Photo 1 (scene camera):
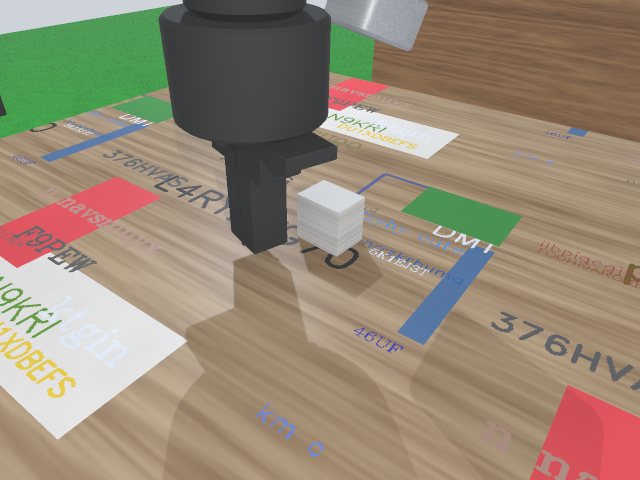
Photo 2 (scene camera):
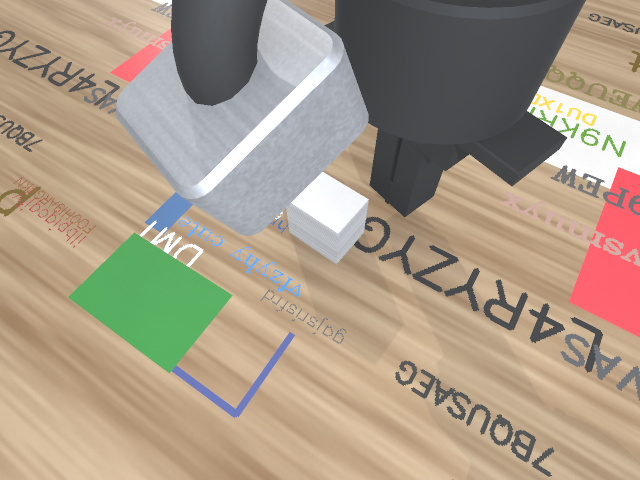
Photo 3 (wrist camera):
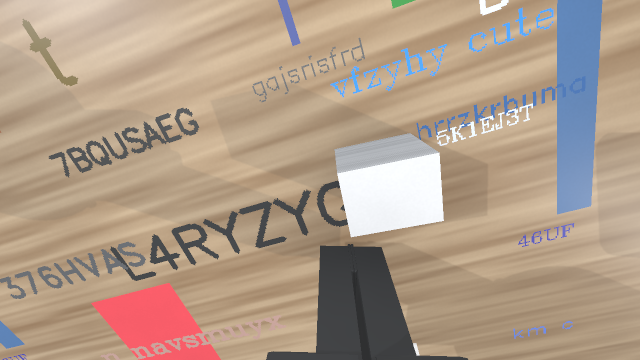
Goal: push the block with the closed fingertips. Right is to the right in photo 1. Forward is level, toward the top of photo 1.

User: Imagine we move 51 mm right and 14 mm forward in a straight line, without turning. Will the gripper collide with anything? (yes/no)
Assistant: yes
